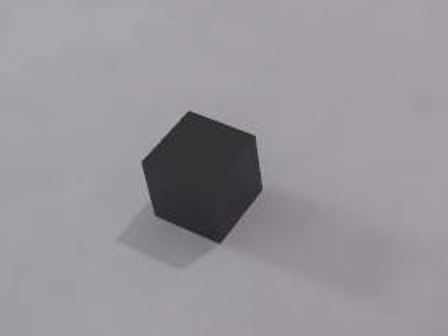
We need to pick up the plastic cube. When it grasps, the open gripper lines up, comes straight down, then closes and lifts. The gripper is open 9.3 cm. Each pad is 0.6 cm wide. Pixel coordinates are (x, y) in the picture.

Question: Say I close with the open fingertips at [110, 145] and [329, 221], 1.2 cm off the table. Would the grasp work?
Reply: Yes.
